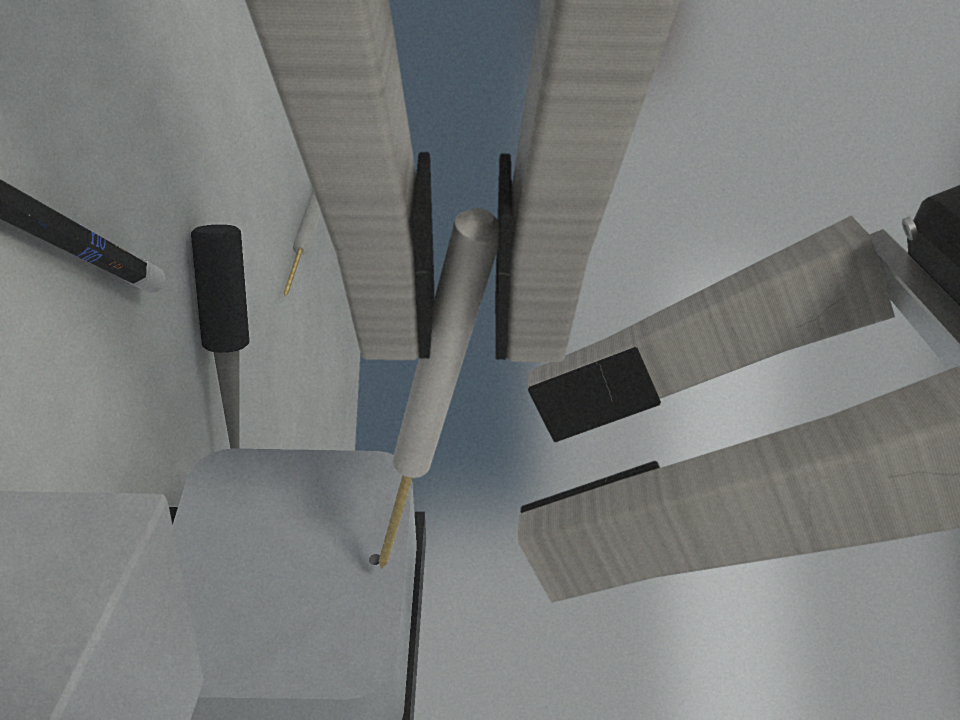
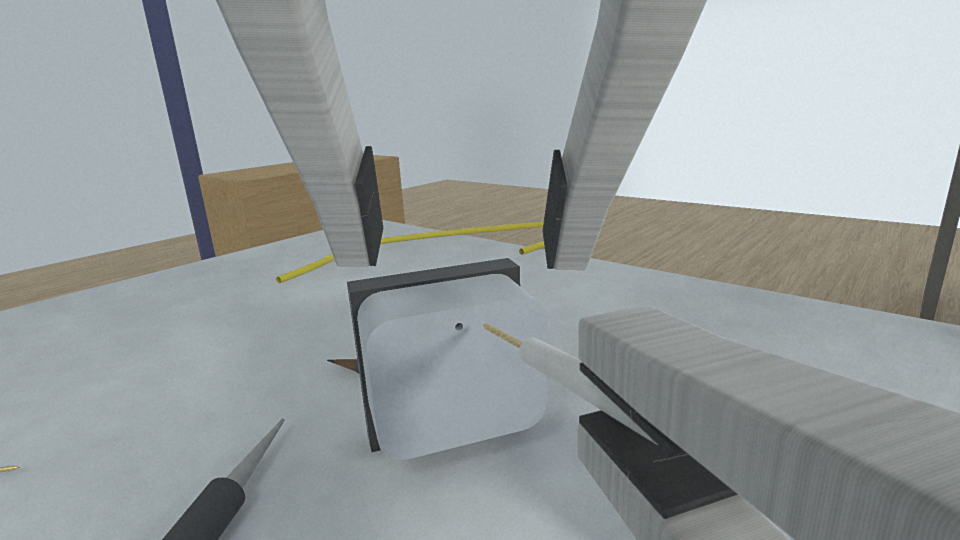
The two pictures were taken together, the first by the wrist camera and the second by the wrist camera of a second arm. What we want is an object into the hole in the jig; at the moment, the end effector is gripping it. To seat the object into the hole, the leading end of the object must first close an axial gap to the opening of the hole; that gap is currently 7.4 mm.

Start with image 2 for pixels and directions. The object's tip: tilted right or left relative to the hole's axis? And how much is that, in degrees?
0°

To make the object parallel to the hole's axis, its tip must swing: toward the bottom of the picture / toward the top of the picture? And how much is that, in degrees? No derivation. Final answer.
up, 12°

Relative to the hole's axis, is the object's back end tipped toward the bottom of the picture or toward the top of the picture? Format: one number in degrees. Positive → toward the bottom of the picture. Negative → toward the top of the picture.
-12

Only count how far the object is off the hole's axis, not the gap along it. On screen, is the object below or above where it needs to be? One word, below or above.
above

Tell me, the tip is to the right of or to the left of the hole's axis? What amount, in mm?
right, 7.0 mm

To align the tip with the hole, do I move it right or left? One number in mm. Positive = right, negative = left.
-7.0

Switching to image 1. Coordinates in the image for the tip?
(381, 568)

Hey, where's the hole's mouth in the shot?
(375, 559)

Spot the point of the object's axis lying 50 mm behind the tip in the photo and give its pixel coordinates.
(418, 436)

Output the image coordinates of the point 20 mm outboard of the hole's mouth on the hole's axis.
(369, 511)

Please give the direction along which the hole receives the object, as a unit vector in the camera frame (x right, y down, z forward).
[-0.02, 0.71, 0.71]

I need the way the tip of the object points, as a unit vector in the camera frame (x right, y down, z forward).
[-0.23, 0.67, 0.70]

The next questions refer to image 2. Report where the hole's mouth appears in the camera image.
(459, 326)

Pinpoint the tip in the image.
(483, 324)

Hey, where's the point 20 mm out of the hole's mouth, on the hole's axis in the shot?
(476, 350)

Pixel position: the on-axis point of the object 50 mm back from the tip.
(544, 358)

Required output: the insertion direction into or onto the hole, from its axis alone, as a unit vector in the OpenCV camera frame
[-0.32, -0.29, 0.90]

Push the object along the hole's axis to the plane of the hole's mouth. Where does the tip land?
(477, 316)

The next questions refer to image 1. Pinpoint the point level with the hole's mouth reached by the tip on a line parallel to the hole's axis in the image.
(383, 585)

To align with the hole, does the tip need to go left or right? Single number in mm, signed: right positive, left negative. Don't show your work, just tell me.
-1.2

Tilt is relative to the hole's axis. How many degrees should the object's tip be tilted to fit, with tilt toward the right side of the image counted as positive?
12°

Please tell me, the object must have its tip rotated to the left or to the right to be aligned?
To the right.
